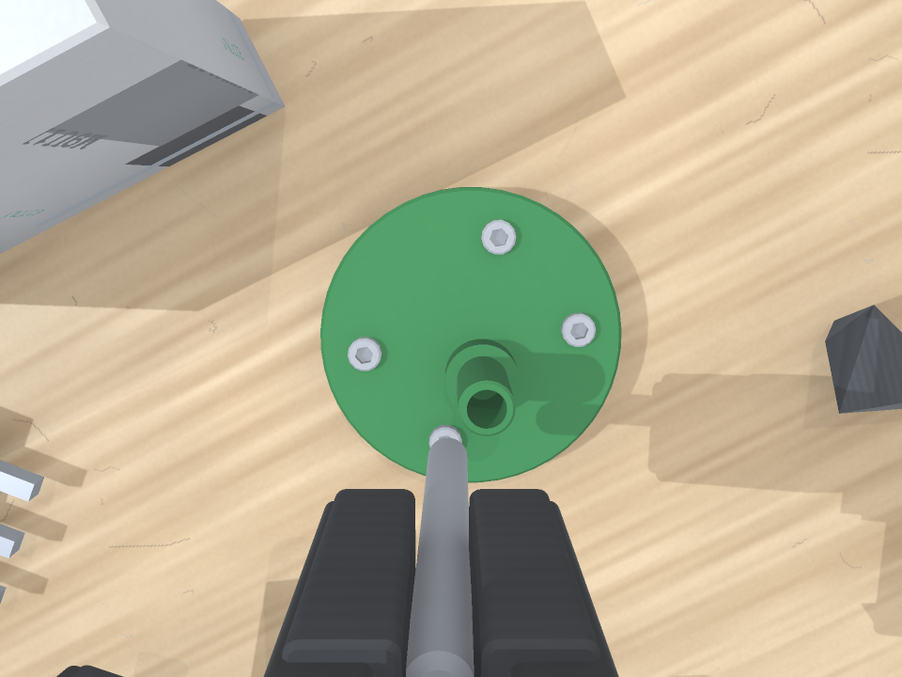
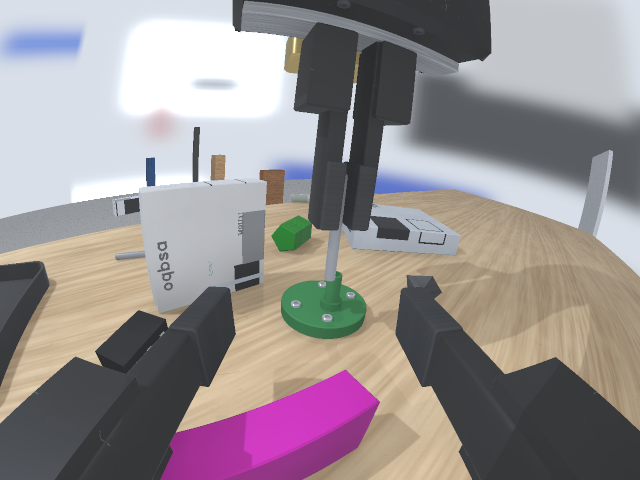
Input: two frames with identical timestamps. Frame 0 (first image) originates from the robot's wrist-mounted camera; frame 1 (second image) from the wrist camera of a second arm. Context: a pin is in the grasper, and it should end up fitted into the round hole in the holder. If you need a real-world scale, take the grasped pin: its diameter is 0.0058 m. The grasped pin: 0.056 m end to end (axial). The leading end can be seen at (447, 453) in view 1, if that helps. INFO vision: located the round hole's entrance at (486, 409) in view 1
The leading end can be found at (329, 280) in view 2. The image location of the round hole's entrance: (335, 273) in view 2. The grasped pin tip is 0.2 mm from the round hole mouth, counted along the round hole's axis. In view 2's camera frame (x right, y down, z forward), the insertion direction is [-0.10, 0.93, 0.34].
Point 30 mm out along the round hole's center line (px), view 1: (499, 486)
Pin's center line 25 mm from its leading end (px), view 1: (445, 525)
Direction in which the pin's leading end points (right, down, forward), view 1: [0.00, -0.20, 0.98]
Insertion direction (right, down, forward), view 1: [-0.01, -0.20, 0.98]
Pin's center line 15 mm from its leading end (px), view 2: (332, 254)
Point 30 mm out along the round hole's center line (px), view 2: (342, 222)
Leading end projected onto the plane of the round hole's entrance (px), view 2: (329, 280)
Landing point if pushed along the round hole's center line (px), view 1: (447, 453)
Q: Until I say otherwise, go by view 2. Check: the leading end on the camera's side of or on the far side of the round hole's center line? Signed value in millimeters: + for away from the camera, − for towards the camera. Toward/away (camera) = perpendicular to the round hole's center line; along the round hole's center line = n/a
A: -8.6
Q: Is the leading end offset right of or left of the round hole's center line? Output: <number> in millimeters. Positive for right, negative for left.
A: -2.5
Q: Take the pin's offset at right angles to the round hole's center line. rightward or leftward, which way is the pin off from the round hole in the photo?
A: leftward
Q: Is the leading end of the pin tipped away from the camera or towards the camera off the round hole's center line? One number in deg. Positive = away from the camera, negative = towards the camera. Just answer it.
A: 0.2
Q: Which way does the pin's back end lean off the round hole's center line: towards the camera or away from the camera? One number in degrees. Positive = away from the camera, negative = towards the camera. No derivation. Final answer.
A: -0.2
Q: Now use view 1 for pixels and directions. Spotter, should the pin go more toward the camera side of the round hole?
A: Yes
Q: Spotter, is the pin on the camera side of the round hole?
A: No
